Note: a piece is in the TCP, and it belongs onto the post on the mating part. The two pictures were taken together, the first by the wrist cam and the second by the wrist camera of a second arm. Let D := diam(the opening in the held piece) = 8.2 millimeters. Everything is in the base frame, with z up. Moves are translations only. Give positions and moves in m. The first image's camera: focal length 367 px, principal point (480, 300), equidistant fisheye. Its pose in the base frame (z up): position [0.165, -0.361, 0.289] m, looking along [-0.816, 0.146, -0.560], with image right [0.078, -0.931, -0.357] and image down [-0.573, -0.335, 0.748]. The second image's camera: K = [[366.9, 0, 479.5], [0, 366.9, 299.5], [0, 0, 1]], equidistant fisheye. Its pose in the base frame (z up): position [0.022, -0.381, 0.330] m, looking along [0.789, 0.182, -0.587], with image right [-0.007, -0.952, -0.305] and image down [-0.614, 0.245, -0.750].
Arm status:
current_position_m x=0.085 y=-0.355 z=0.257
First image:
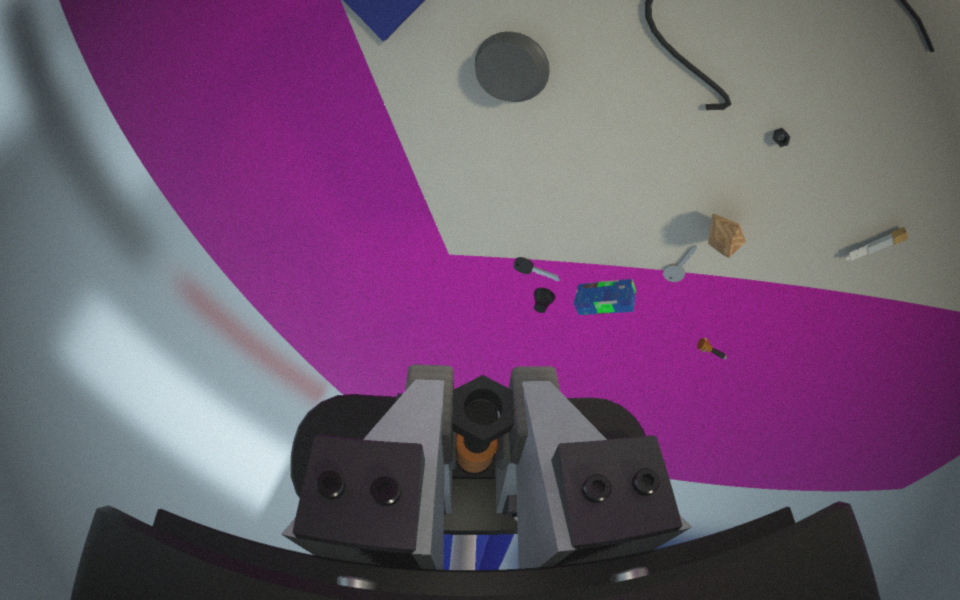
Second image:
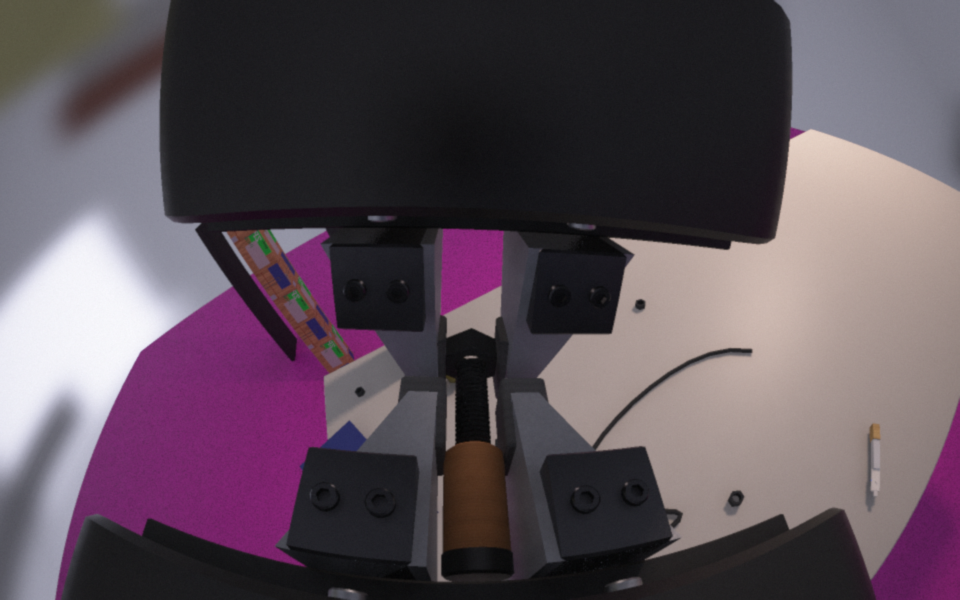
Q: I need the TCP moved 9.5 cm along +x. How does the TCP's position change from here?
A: x=0.095 y=0.000 z=0.000
